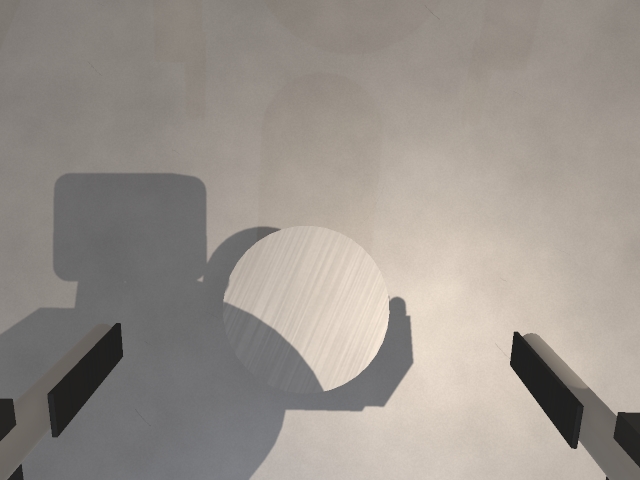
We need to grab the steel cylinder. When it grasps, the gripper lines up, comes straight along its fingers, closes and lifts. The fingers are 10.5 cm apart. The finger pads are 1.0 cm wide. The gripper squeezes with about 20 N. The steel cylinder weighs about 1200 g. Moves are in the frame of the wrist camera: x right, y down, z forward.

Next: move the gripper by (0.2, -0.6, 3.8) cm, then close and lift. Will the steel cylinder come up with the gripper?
Yes

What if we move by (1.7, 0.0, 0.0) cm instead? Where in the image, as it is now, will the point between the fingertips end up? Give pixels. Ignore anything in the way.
(381, 343)

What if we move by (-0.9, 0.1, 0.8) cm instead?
(286, 342)

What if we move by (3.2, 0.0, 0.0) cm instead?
(435, 343)

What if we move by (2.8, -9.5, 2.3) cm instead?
(405, 24)
